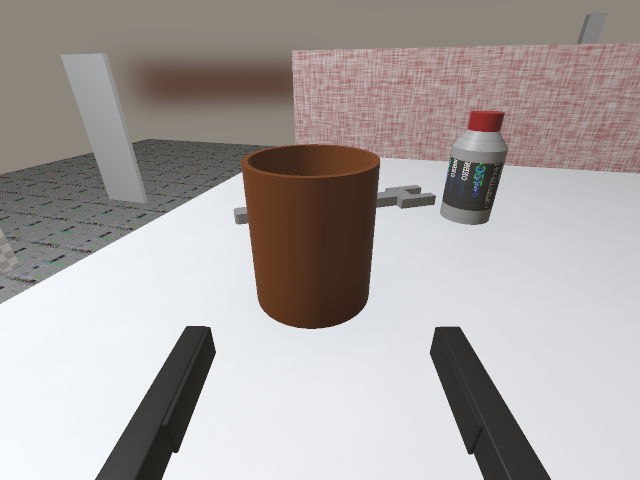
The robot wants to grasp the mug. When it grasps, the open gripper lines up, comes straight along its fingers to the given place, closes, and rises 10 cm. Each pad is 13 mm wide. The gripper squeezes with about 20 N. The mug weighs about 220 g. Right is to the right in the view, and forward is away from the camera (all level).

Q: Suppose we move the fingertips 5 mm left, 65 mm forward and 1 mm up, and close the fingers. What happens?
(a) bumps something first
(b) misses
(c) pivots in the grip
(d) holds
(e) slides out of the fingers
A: e
